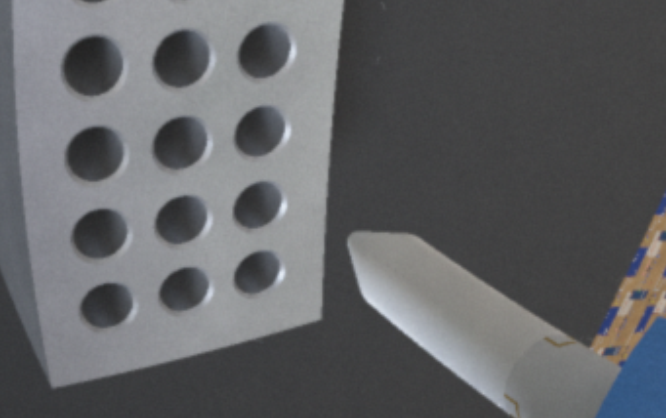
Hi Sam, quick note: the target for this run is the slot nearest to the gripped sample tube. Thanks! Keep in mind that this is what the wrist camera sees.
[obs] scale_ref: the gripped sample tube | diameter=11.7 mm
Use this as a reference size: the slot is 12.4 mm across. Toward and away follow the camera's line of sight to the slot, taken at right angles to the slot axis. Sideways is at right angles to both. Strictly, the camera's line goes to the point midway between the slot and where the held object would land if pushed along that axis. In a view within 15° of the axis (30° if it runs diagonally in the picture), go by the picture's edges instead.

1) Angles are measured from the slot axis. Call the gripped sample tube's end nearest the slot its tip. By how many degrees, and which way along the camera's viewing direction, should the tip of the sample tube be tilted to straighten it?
7.2° toward the camera
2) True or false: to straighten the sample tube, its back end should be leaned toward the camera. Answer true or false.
false
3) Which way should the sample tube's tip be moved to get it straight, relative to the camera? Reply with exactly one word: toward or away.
toward
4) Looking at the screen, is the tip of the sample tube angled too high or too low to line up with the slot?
Too low
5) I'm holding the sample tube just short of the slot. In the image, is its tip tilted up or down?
Down
